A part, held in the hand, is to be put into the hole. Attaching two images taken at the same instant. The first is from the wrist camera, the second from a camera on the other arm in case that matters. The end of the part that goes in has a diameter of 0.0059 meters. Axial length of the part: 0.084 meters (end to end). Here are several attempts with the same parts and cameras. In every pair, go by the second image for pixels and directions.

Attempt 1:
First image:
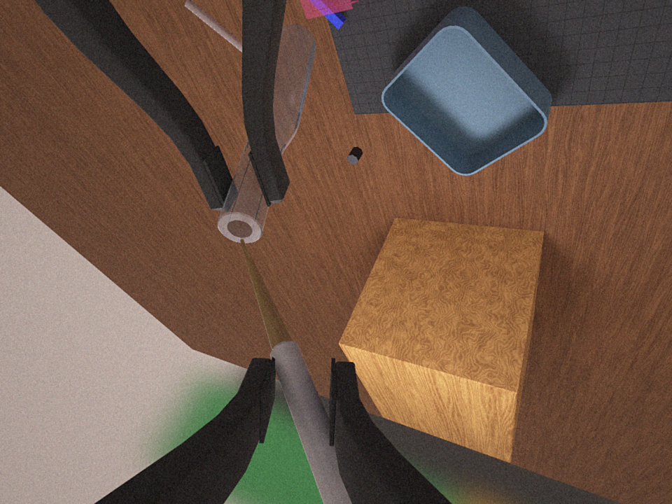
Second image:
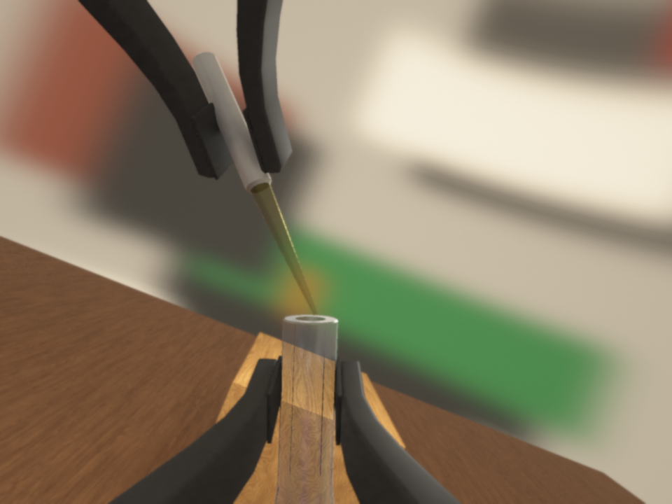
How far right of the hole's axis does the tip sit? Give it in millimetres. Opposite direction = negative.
1.4
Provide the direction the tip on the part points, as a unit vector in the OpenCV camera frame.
[0.42, 0.89, -0.17]

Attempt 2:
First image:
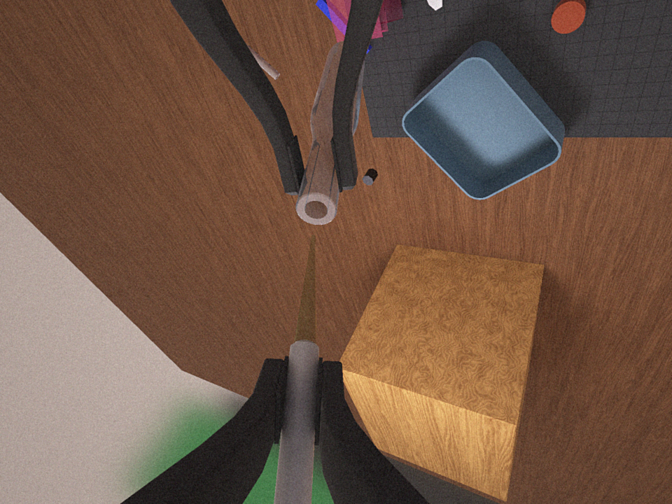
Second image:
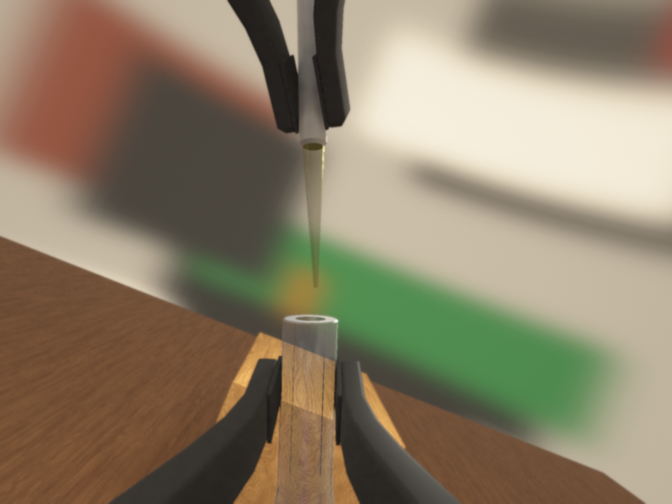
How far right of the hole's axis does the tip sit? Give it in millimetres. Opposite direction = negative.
1.2
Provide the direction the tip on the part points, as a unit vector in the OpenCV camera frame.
[0.03, 0.99, -0.11]

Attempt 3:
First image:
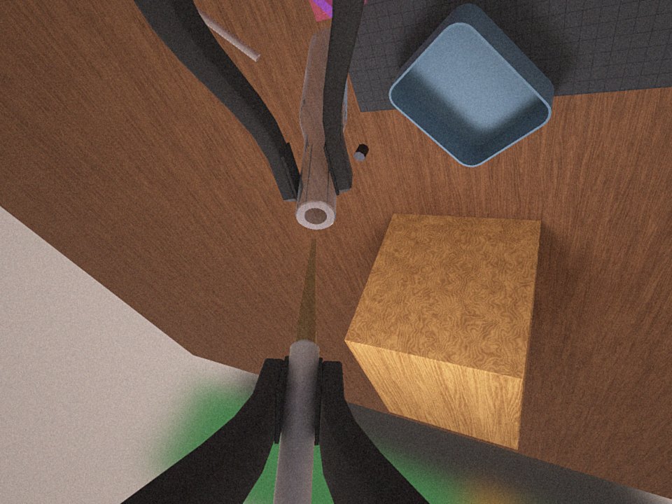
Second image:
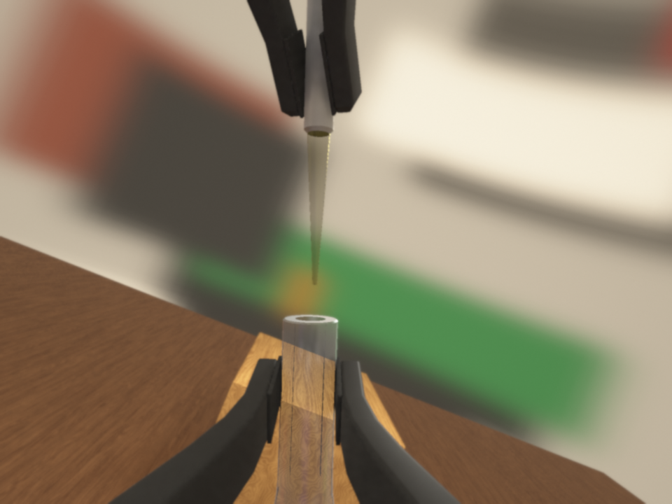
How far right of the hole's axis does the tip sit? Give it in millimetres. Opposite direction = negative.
0.8
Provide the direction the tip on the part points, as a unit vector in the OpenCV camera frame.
[-0.03, 1.00, 0.01]

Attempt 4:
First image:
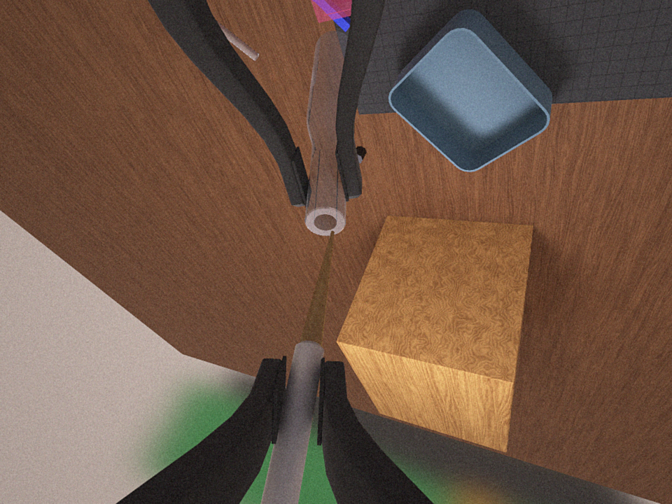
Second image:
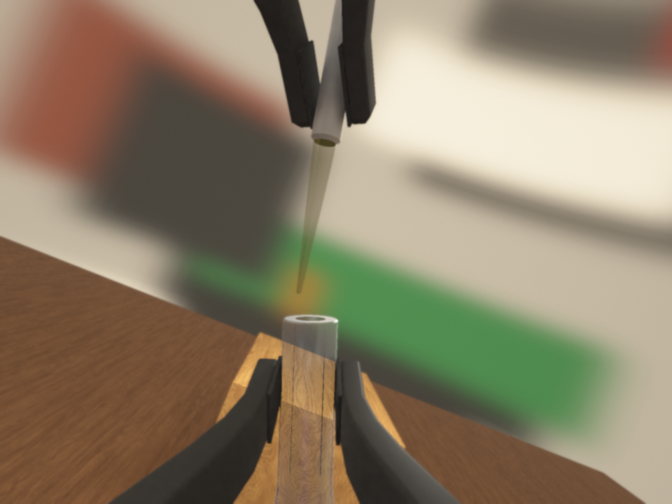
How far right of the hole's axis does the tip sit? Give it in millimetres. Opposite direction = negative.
-3.2
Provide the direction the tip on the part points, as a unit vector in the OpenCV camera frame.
[-0.17, 0.98, -0.06]
